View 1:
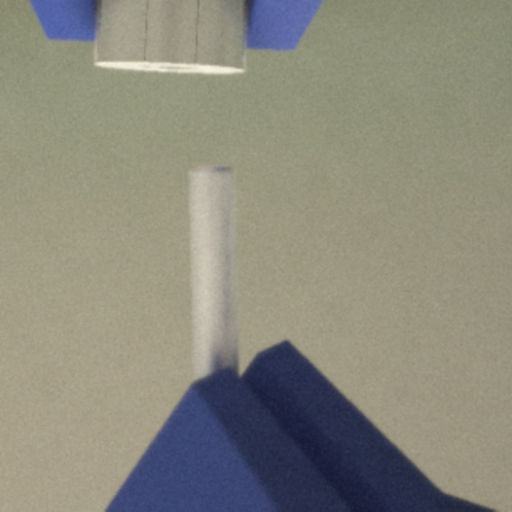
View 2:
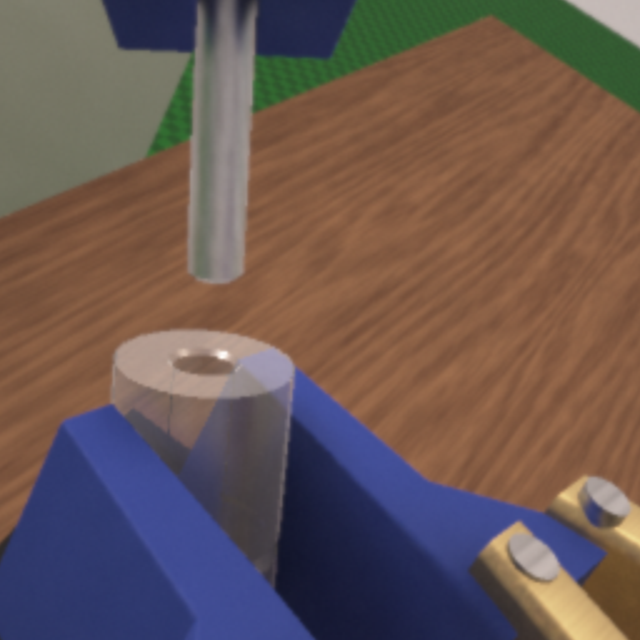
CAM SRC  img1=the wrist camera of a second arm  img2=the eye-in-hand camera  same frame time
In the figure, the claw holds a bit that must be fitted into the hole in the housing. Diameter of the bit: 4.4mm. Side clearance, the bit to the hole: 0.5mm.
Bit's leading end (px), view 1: (212, 166)
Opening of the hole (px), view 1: (169, 67)
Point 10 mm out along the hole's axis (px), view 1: (165, 165)
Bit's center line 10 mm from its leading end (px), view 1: (214, 270)
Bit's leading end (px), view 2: (215, 275)
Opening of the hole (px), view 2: (204, 361)
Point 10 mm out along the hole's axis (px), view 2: (213, 247)
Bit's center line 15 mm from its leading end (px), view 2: (223, 84)
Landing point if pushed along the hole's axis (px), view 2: (205, 390)
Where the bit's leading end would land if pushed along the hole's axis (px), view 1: (216, 67)
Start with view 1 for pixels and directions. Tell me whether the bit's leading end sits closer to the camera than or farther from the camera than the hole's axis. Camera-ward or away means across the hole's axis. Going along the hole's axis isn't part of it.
Closer
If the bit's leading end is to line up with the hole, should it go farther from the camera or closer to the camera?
Farther
